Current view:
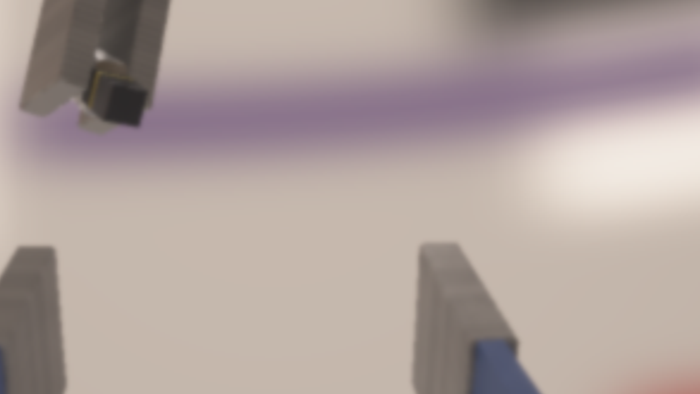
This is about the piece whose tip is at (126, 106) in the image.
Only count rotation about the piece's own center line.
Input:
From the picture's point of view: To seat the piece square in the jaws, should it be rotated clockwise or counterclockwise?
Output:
clockwise
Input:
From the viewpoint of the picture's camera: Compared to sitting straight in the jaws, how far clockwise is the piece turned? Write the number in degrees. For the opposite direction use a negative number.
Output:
-6.3
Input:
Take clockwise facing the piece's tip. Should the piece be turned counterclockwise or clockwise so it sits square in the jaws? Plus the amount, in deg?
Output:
clockwise, 6.3°
